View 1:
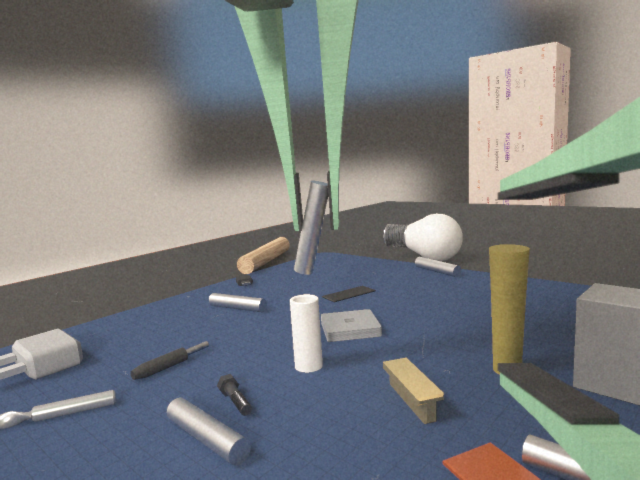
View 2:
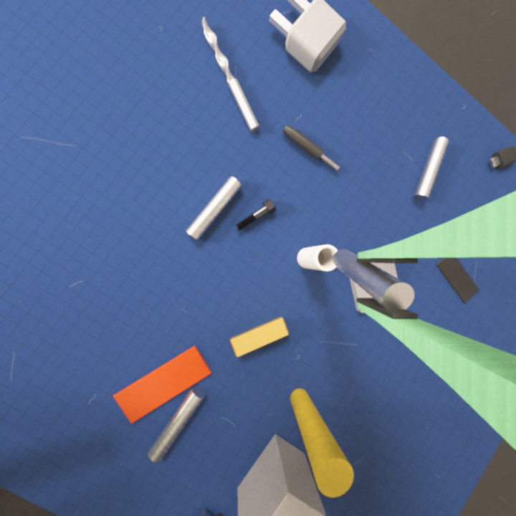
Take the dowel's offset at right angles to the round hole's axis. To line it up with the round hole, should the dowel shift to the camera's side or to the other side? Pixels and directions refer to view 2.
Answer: the camera's side
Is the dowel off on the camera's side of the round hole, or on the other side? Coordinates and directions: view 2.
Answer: the other side
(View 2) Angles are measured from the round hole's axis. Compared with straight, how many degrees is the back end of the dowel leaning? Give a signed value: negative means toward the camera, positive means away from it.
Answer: -4°
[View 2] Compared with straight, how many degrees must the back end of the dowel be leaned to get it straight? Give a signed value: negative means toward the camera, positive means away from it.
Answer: +4°
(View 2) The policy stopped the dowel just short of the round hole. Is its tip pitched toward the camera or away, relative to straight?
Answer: Its tip is pitched away from the camera.
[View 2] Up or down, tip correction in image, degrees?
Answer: Down 15°
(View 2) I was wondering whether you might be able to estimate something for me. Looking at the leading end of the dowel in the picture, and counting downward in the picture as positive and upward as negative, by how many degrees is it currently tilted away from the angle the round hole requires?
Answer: -15°
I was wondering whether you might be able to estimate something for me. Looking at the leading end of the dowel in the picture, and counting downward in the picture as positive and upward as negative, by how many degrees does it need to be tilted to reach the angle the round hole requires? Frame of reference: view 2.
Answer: +15°
